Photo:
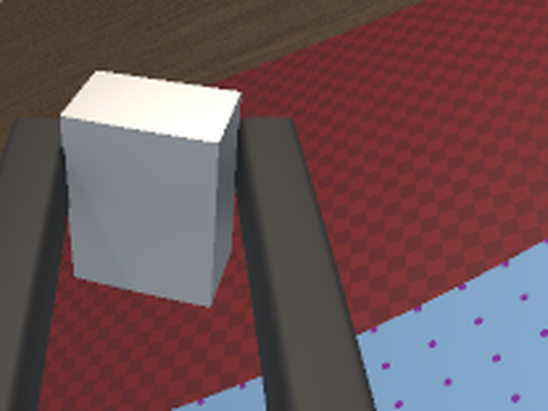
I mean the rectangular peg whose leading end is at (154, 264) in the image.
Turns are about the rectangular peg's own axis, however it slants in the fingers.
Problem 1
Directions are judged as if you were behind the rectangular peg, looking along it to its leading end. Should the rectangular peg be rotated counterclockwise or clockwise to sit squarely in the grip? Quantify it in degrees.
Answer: Counterclockwise, 17.7 degrees
